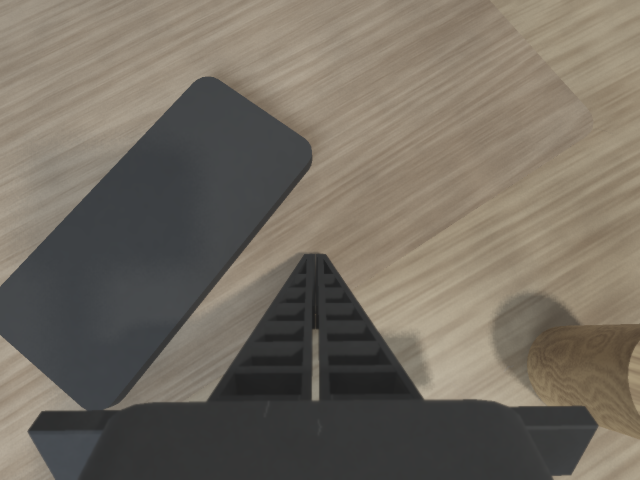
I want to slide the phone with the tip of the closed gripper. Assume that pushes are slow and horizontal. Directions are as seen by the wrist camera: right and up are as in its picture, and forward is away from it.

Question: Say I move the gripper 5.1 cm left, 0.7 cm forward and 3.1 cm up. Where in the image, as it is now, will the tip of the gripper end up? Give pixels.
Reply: (199, 194)

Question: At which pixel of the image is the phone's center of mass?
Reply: (161, 228)

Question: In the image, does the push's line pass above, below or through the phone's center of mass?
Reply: Above it

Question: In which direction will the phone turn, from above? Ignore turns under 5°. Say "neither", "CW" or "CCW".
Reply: CCW

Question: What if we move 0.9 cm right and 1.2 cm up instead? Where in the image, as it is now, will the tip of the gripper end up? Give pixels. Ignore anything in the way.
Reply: (337, 236)

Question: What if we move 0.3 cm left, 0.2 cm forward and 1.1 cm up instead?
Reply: (309, 238)

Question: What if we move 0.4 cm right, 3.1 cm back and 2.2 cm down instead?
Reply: (326, 333)
